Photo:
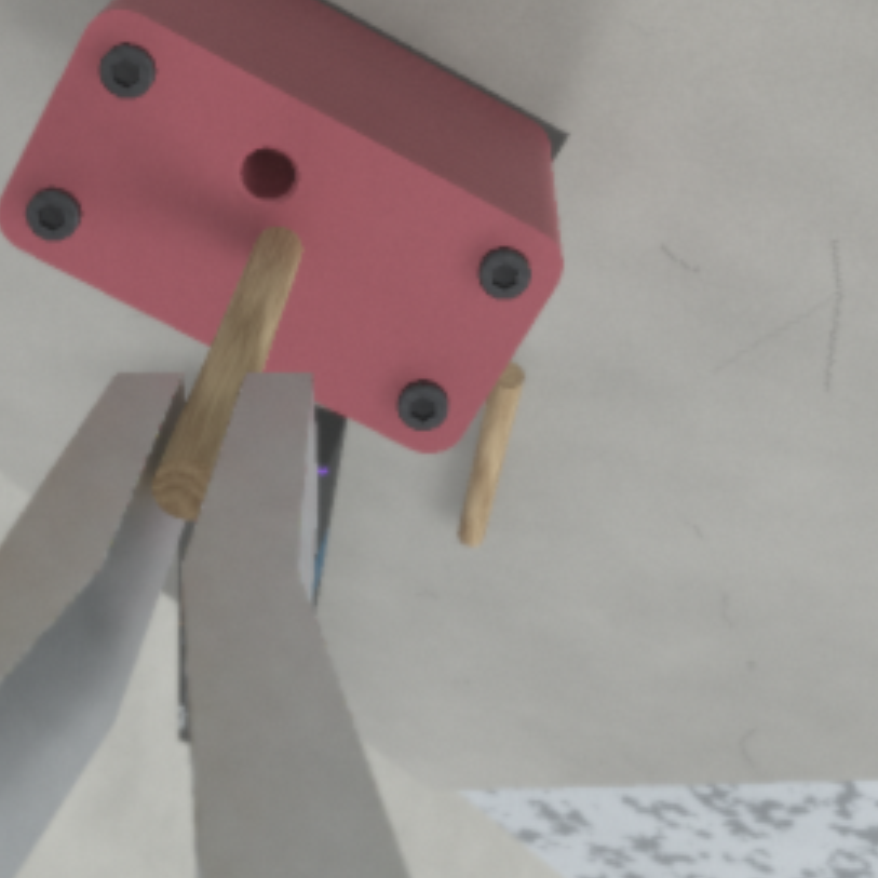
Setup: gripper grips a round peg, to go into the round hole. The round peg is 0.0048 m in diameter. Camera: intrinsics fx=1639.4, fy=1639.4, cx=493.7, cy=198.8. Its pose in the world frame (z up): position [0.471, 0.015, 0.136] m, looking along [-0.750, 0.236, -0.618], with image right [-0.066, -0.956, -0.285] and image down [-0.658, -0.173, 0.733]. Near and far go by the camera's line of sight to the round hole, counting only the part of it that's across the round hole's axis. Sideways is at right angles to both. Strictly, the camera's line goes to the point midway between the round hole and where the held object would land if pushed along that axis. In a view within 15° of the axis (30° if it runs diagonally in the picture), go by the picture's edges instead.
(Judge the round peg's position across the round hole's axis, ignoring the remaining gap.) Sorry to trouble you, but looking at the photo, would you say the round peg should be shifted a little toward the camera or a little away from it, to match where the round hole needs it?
toward

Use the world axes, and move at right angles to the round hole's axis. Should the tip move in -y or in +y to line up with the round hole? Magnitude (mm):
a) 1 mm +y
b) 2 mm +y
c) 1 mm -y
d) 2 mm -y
b

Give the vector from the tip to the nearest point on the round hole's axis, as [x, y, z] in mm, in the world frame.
[6.8, 1.5, -3.6]

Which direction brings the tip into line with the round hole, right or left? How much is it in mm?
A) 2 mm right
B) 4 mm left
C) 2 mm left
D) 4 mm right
B

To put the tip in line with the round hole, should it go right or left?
Left

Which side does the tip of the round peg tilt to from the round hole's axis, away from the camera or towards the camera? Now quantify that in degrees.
Away, 1°

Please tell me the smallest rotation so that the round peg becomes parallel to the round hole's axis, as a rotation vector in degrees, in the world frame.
[0, -2, 0]

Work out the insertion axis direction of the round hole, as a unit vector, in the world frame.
[-0.50, 0.28, -0.82]

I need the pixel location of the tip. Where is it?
(278, 249)

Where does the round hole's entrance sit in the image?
(266, 175)

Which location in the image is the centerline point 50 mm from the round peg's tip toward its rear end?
(193, 471)

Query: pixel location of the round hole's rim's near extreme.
(276, 151)

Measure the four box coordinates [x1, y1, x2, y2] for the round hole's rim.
[239, 149, 294, 201]

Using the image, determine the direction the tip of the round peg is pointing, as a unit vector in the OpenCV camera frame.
[0.00, -0.29, 0.96]

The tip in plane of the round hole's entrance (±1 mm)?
Yes

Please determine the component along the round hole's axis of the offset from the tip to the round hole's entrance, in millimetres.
0 mm

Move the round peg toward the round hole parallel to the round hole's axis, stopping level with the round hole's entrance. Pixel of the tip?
(278, 248)

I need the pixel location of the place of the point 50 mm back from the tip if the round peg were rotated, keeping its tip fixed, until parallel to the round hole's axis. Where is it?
(193, 488)
